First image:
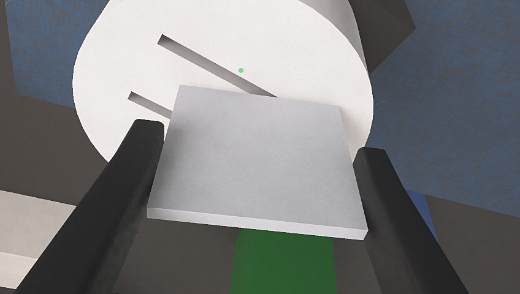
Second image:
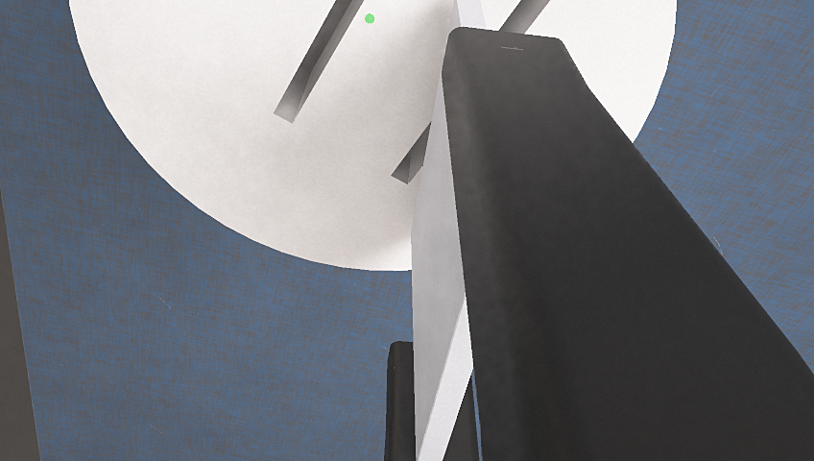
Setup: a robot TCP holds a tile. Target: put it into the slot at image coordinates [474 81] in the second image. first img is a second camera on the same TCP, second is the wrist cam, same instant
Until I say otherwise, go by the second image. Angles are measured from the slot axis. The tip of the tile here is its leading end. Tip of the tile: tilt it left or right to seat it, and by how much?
Right by 4°
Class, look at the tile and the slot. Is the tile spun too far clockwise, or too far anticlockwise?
anticlockwise
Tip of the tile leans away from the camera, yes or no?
No
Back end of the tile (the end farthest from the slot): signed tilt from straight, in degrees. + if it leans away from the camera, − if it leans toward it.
3°
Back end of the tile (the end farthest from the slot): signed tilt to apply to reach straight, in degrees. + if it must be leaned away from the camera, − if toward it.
-3°
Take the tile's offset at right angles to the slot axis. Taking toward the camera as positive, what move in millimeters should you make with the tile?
10 mm
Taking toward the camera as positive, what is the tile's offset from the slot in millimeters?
-10 mm
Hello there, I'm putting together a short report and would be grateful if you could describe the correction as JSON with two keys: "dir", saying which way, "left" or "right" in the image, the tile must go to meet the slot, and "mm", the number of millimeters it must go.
{"dir": "right", "mm": 7}
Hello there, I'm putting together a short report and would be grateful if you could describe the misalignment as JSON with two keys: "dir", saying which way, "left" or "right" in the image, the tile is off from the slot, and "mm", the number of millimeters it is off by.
{"dir": "left", "mm": 7}
